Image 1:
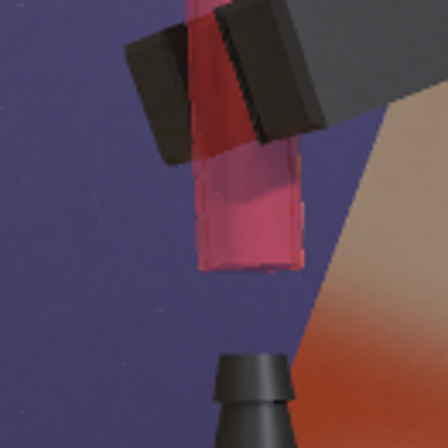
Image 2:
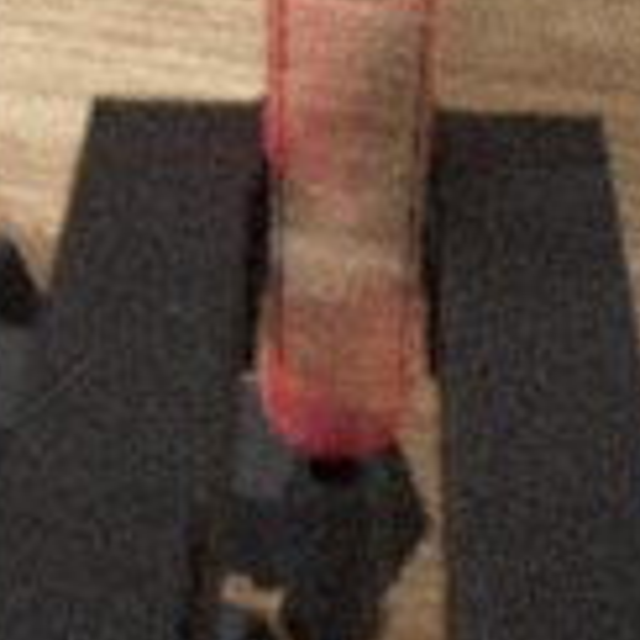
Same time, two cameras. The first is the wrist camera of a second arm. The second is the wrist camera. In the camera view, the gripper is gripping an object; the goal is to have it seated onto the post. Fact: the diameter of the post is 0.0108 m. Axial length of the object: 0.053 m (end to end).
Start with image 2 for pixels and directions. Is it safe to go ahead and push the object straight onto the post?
Yes. It's lined up and straight, so slide it straight on.
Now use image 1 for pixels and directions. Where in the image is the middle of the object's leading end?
(251, 269)
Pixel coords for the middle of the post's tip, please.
(252, 353)
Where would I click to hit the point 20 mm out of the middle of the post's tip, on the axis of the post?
(248, 192)
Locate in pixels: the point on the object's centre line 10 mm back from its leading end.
(247, 188)
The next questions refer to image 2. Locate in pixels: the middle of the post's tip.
(335, 466)
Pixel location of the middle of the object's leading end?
(338, 397)
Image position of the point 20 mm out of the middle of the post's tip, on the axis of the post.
(340, 329)
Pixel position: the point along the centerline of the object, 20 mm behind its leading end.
(344, 248)
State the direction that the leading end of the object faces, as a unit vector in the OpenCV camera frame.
[-0.08, 0.65, 0.75]
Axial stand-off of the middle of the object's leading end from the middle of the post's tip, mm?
11 mm
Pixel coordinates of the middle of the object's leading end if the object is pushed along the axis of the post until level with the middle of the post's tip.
(336, 467)
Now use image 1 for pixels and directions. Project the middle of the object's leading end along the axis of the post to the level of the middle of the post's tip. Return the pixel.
(253, 353)
